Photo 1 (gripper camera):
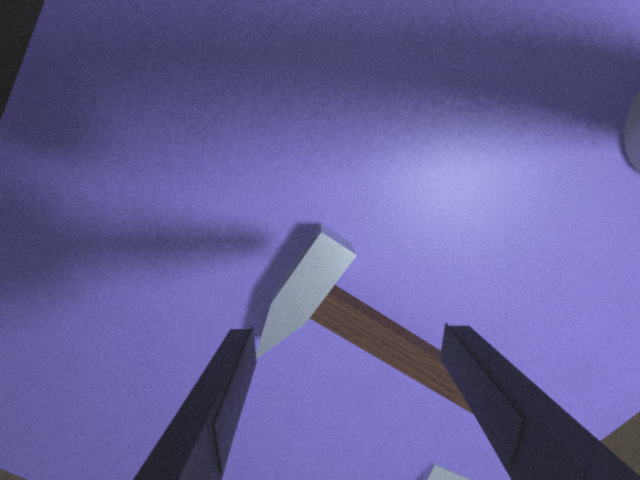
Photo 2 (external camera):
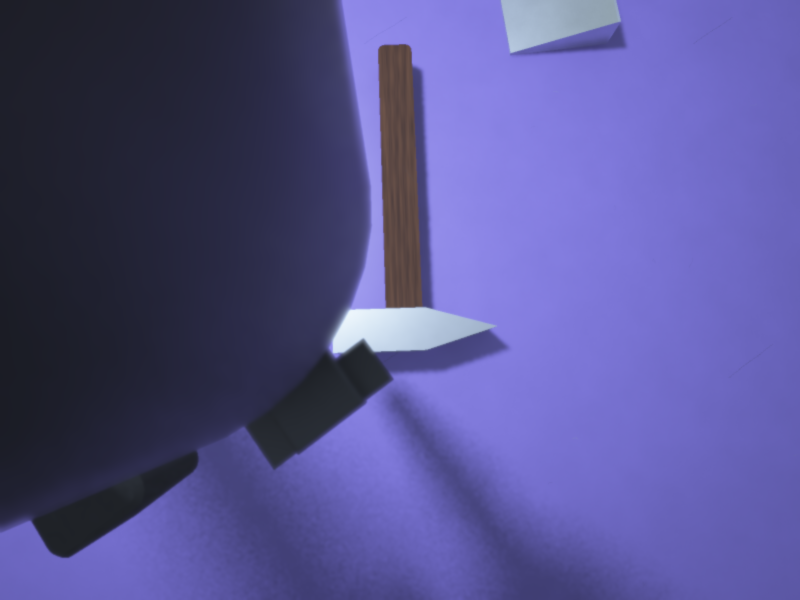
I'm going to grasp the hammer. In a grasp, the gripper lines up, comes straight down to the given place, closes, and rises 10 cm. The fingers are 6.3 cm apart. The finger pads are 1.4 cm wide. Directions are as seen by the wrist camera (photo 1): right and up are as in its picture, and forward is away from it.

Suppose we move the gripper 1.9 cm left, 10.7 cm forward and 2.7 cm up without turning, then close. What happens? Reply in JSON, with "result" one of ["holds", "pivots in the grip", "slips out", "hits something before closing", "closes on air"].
{"result": "hits something before closing"}

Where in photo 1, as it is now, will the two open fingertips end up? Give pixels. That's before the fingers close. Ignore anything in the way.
(265, 250) and (350, 249)

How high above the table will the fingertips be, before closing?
1.8 cm
